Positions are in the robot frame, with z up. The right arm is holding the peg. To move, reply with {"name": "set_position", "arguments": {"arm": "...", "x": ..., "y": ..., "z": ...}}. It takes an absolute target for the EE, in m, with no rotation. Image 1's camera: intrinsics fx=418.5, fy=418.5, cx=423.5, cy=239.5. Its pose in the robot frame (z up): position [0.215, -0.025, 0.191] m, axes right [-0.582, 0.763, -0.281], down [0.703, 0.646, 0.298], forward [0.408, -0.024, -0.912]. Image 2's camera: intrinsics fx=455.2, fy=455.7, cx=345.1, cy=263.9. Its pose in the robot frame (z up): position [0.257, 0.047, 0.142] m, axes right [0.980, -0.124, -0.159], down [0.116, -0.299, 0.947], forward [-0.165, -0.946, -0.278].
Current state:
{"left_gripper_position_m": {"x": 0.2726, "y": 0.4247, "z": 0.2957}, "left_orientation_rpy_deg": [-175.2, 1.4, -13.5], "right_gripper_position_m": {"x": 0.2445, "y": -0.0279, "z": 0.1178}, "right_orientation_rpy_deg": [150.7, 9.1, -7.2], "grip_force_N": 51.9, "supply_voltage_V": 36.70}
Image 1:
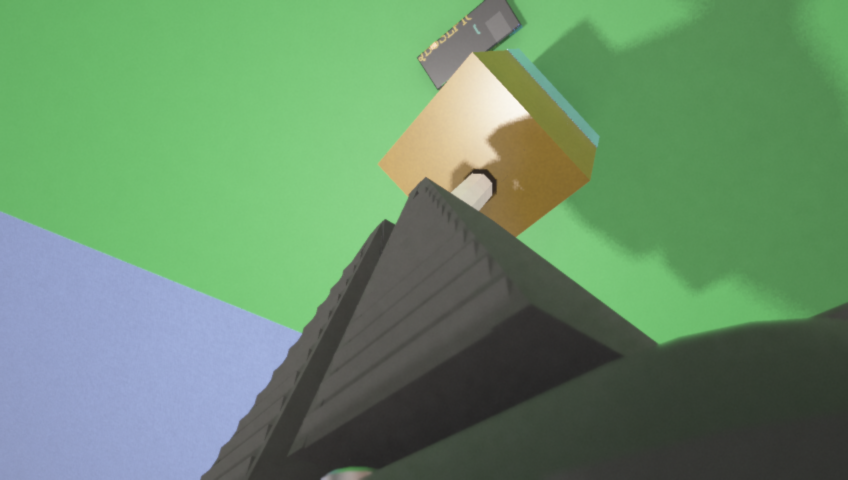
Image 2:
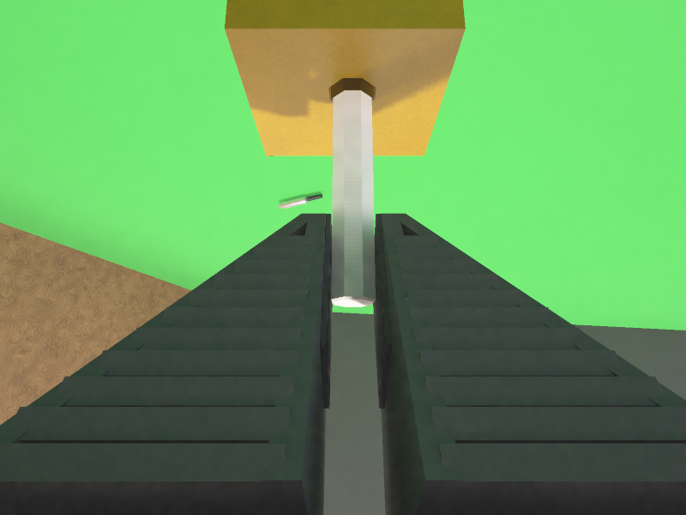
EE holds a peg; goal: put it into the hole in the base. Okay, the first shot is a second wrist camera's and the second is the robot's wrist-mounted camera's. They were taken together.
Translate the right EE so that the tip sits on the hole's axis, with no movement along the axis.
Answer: {"name": "set_position", "arguments": {"arm": "right", "x": 0.2445, "y": -0.0280, "z": 0.1178}}

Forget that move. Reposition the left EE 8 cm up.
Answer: {"name": "set_position", "arguments": {"arm": "left", "x": 0.2726, "y": 0.4247, "z": 0.3757}}
